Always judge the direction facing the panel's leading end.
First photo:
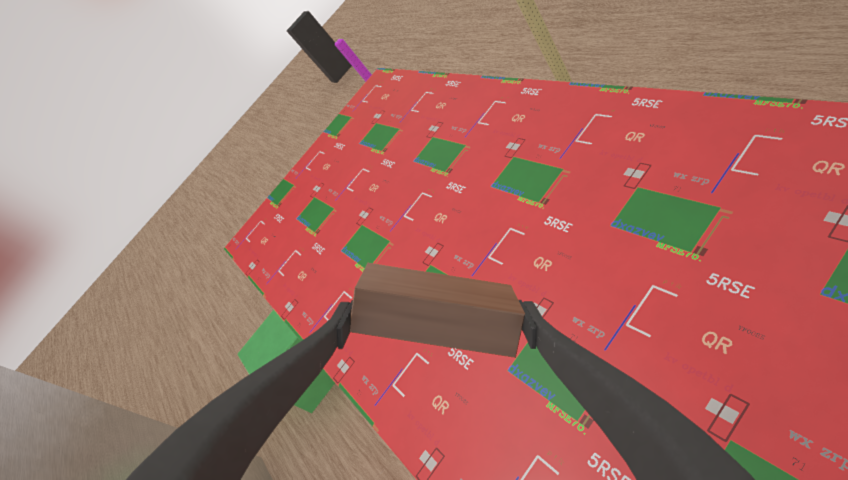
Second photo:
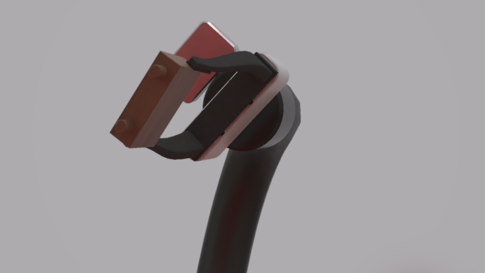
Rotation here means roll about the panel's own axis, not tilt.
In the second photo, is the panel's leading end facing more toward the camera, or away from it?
Toward
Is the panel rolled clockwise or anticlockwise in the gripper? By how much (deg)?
Anticlockwise, 9°
